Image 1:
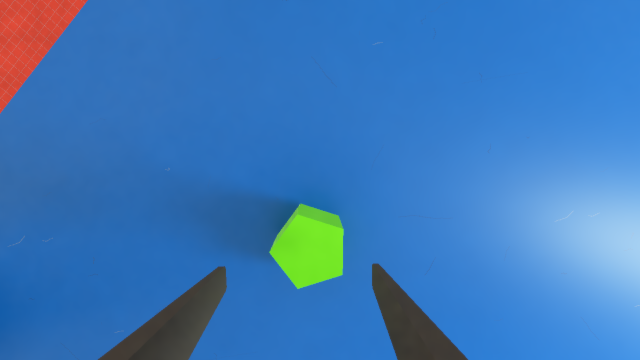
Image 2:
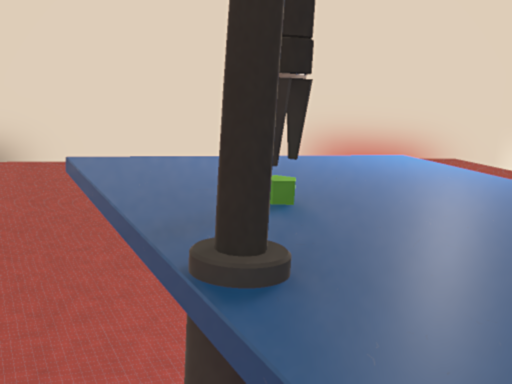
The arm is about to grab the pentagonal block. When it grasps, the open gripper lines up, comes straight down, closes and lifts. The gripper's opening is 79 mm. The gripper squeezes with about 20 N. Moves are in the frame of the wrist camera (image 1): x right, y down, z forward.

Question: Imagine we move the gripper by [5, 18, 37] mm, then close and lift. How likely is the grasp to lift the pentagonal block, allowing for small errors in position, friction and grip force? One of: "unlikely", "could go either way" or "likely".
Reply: unlikely

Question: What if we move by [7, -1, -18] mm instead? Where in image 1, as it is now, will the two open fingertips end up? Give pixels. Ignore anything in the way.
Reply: [225, 290] and [394, 287]

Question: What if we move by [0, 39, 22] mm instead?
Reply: [239, 325] and [364, 322]

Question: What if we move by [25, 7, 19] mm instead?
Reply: [278, 276] and [406, 273]

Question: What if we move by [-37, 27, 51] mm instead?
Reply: [202, 286] and [308, 284]

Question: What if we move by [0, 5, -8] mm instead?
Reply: [220, 292] and [375, 289]

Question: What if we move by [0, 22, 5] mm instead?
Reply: [229, 312] and [370, 309]
